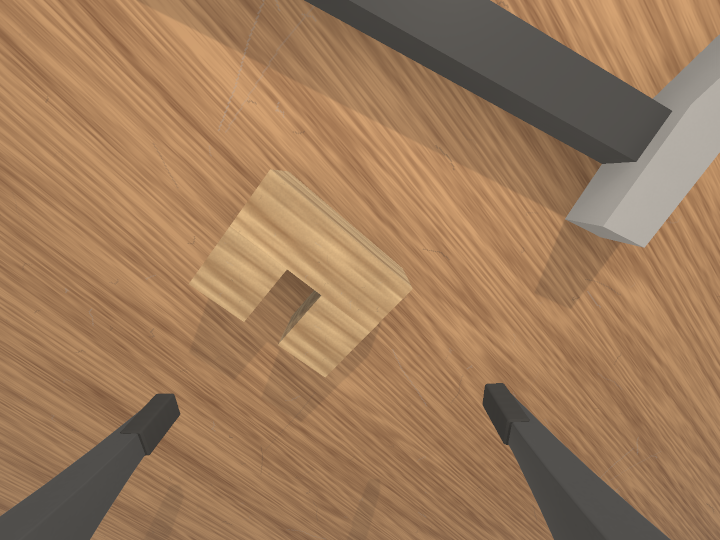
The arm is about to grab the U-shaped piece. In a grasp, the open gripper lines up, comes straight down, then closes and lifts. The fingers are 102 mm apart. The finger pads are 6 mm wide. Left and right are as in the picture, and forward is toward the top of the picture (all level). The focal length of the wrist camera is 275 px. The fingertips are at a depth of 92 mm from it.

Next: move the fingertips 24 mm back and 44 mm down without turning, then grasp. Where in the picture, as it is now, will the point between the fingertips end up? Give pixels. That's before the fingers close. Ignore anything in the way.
[339, 372]

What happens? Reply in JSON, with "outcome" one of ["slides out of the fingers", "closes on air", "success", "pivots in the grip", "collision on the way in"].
{"outcome": "closes on air"}
